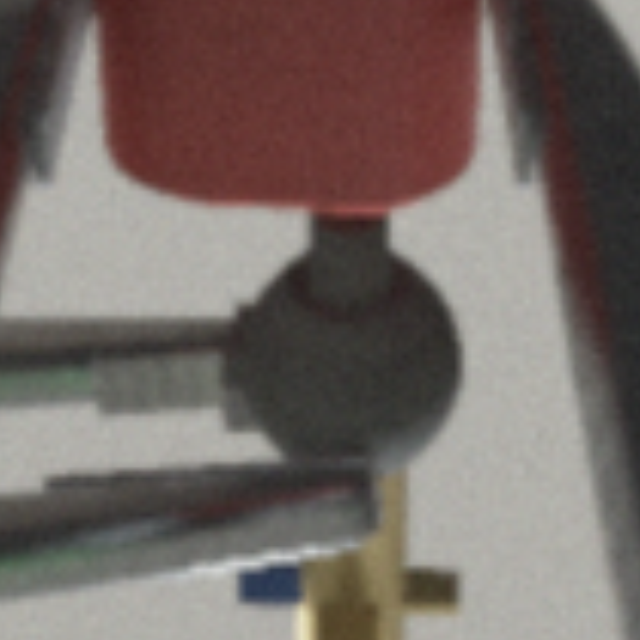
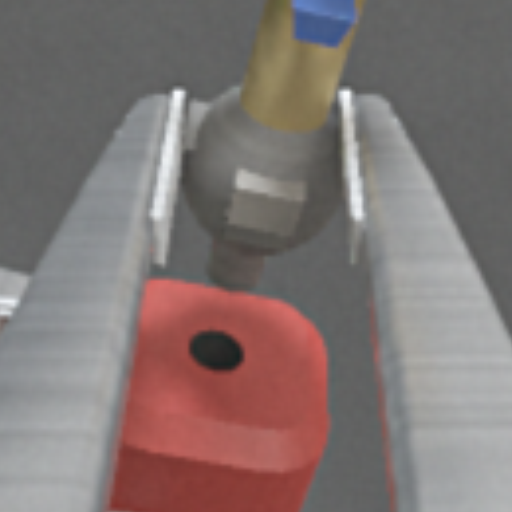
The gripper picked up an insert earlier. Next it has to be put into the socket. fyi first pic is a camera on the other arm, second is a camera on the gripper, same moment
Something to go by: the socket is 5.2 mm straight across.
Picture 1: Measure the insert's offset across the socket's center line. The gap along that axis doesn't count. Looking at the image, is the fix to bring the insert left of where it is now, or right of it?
The fix is to bring it left.
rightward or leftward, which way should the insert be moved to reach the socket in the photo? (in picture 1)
leftward
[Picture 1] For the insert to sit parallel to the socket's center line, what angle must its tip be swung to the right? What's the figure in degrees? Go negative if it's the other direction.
0
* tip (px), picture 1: (349, 208)
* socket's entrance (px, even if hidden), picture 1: (299, 116)
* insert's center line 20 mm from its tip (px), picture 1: (350, 448)
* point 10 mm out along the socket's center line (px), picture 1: (302, 247)
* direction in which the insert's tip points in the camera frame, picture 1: [-0.01, -0.87, -0.49]
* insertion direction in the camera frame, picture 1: [-0.01, -0.87, -0.49]
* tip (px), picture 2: (232, 275)
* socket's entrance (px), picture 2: (216, 350)
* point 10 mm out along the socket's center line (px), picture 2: (241, 269)
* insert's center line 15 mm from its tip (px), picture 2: (271, 143)
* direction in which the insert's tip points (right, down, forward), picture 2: [-0.24, 0.83, 0.51]
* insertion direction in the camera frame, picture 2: [-0.24, 0.83, 0.51]
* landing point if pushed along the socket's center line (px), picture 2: (216, 327)
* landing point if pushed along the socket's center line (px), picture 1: (349, 120)
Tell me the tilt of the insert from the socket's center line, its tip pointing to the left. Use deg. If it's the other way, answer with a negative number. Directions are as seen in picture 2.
0
